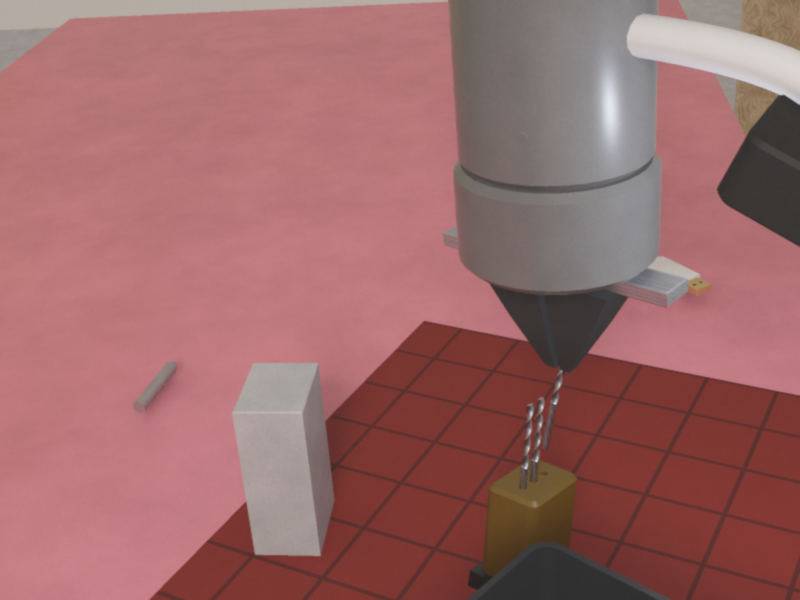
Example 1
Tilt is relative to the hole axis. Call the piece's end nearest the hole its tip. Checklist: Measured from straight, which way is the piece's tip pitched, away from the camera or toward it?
The tip is pitched 3° away from the camera.

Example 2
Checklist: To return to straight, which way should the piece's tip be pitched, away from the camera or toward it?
The tip should be pitched 3° toward the camera.

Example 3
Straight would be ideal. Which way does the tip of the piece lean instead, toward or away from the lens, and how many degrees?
Away from the lens, 3°

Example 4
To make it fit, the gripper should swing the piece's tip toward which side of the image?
Right

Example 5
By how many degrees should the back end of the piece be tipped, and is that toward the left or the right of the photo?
5°, toward the left.

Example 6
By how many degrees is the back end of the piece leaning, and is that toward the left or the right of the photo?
5°, toward the right.
